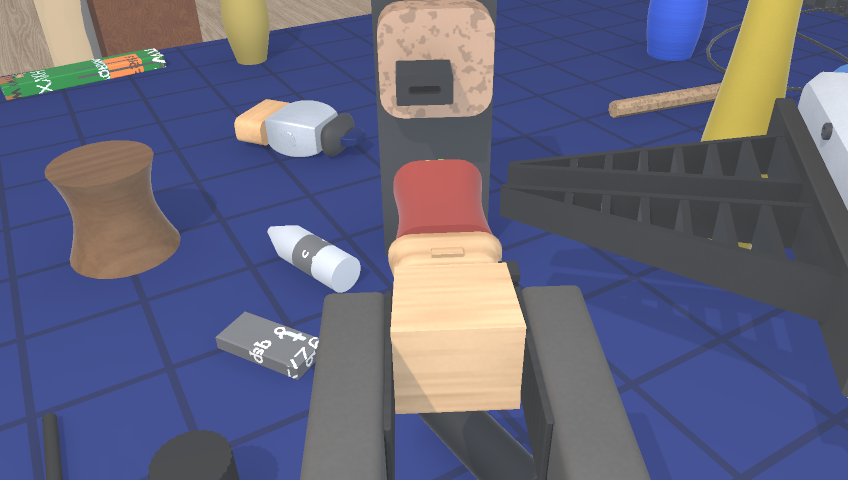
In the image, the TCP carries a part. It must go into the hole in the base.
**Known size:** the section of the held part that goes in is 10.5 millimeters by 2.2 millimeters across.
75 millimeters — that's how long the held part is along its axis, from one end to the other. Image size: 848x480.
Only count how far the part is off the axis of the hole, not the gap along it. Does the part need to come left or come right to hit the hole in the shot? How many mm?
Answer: Left, 0.7 mm
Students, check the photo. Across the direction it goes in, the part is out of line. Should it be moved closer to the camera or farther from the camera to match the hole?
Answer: Farther
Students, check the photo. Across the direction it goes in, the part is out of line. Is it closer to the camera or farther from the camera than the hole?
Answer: Closer
